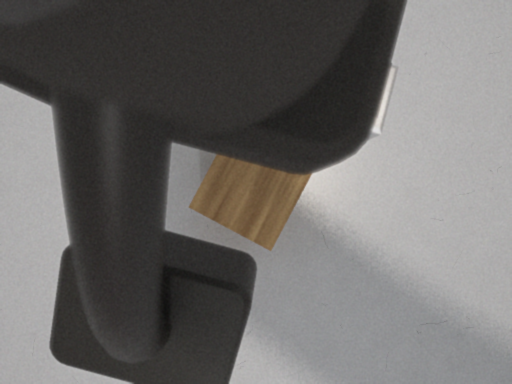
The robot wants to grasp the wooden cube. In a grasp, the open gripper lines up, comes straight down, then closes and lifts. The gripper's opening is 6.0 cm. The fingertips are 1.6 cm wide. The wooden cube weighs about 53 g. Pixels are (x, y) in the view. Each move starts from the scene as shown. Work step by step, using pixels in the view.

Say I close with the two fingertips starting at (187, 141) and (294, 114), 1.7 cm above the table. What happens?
Way in: clear.
The fingers overlap it by 2.8 cm from their tips.
They only catch its edge, so the first finger pushes it aside.
Answer: A finger catches its edge, and pushes it aside.

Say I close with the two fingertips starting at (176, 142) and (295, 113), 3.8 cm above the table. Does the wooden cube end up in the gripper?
Way in: clear.
The fingers overlap it by 0.7 cm from their tips.
They meet a corner or a slope.
That's too steep for friction to hold.
Answer: No

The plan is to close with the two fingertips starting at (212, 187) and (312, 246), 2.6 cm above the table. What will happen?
Way in: a finger hits the wooden cube at (200, 200).
Answer: A finger hits the wooden cube on the way in.

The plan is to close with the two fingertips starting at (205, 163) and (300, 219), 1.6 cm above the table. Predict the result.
Way in: clear.
The fingers overlap it by 2.9 cm from their tips.
Width at the pads: 4.4 cm
Once gripped, the pads press on it head-on.
Weight: about 53 g
Center of mass: (252, 188), 0.1 cm horizontally from the middle of where it's gripped
The pads can hold that.
Answer: It's held firmly, and lifts cleanly.

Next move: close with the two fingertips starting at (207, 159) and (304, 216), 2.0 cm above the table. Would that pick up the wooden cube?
Way in: clear.
The fingers overlap it by 2.5 cm from their tips.
Width at the pads: 4.4 cm
Once gripped, the pads press on it head-on.
Weight: about 53 g
Center of mass: (252, 188), 0.2 cm horizontally from the middle of where it's gripped
The pads can hold that.
Answer: Yes.
